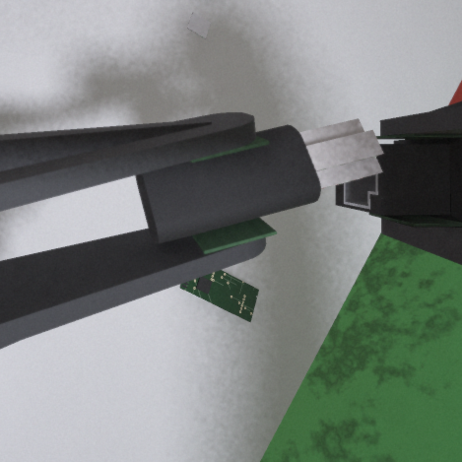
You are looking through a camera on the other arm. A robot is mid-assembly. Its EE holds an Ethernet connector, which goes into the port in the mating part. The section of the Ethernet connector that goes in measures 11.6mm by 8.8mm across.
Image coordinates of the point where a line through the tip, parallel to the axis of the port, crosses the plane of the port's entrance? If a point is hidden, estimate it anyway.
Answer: [378, 149]
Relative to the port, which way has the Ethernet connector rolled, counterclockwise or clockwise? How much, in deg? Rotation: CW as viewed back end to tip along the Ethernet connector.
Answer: Counterclockwise, 16 deg
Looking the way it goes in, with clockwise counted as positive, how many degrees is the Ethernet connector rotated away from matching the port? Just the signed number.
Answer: -16
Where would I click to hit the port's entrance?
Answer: [356, 177]
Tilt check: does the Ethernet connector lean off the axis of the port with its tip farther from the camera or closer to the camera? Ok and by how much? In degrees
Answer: Farther, 1 deg
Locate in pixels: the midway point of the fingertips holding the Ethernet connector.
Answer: [254, 177]
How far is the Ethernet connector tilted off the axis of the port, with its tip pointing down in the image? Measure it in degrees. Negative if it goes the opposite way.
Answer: -13
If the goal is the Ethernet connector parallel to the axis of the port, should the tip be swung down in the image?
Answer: Yes
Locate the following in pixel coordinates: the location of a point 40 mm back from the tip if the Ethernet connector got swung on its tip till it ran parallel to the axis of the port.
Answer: [173, 147]
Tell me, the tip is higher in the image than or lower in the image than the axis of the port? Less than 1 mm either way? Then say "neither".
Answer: Higher
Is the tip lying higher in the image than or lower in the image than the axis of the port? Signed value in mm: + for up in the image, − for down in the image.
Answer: +6
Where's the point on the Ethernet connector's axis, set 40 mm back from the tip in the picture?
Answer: [179, 194]
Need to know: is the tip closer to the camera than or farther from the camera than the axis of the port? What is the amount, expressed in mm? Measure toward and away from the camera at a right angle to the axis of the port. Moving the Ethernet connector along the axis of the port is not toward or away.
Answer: Closer, 7 mm
